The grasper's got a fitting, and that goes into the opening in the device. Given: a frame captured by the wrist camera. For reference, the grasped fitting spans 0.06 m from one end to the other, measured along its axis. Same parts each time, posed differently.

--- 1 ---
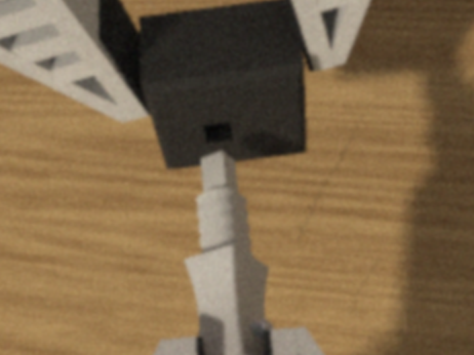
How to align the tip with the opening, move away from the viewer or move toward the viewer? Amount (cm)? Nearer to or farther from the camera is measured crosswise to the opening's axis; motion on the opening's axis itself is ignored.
0.12 cm away
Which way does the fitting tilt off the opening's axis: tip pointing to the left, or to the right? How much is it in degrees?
0°
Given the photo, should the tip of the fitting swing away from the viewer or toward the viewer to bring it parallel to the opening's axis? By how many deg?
8° away
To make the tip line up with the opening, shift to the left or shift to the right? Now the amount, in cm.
0.04 cm right
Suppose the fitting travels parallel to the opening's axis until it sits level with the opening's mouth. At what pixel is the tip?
(215, 128)

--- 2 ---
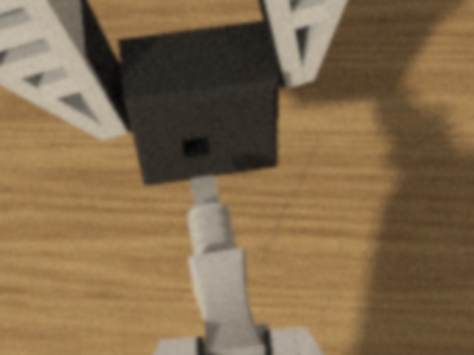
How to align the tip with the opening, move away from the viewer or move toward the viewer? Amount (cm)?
0.00 cm
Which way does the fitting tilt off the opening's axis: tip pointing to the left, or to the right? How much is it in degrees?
0°
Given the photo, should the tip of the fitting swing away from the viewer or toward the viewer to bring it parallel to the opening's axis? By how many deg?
0°
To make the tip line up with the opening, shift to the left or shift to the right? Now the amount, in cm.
0.01 cm left
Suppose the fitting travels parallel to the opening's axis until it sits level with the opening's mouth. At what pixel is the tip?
(196, 147)

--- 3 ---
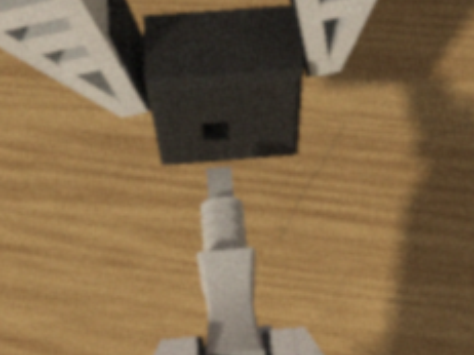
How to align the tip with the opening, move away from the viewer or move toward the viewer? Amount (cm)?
0.00 cm
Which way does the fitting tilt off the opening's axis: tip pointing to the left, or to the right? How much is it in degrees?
0°
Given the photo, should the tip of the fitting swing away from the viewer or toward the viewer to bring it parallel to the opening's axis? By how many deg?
0°
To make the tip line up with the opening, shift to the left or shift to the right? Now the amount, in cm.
0.00 cm
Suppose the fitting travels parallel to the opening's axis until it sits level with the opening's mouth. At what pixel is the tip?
(215, 131)

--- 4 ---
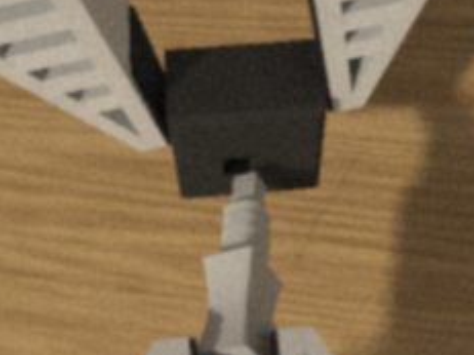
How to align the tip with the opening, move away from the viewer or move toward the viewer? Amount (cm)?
0.03 cm toward
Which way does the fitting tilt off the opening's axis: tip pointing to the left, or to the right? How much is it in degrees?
8° right
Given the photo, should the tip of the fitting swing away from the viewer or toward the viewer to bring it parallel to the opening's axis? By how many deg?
4° toward
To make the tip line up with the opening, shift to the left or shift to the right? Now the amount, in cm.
0.20 cm left
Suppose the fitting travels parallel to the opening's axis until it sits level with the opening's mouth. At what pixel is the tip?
(248, 166)
